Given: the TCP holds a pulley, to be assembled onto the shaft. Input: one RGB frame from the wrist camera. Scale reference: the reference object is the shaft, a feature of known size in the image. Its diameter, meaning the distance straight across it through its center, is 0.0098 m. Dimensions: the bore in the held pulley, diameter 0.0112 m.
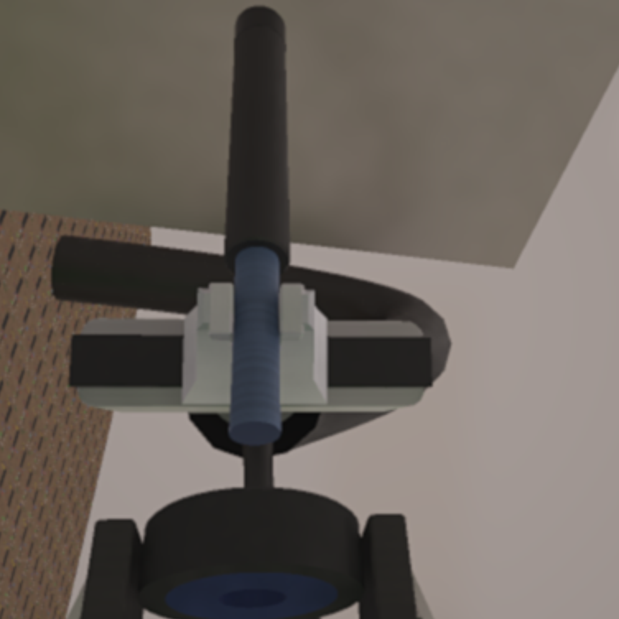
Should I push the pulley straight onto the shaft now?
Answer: Yes. It's lined up and straight, so guide it straight on.
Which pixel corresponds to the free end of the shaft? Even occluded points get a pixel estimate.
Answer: (254, 433)
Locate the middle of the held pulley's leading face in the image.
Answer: (253, 527)
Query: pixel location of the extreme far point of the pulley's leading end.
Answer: (253, 561)
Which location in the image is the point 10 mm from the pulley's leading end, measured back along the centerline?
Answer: (252, 586)
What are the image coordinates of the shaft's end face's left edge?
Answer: (229, 433)
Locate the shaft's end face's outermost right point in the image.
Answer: (280, 433)
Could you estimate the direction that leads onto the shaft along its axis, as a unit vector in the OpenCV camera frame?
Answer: [-0.05, -0.79, 0.61]
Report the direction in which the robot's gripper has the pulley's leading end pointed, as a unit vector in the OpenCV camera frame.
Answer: [-0.05, -0.79, 0.61]
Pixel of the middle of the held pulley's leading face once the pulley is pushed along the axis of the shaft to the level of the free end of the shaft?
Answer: (254, 433)
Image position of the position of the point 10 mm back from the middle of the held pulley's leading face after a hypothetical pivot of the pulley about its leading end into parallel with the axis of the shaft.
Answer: (252, 586)
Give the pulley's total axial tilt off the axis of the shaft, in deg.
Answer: 0.0
